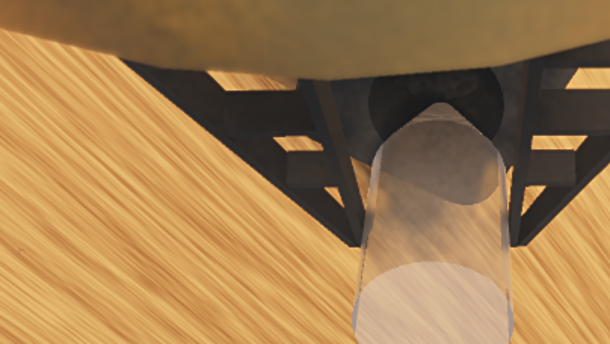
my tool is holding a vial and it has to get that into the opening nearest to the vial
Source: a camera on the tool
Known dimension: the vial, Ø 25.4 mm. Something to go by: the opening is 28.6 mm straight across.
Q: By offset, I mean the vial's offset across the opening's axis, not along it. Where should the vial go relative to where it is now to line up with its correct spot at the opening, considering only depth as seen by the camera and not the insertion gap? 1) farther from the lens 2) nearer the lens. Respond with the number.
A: 1
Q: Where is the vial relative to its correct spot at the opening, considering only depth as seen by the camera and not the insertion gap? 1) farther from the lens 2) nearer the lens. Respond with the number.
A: 2
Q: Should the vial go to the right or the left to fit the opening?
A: It should go to the left.
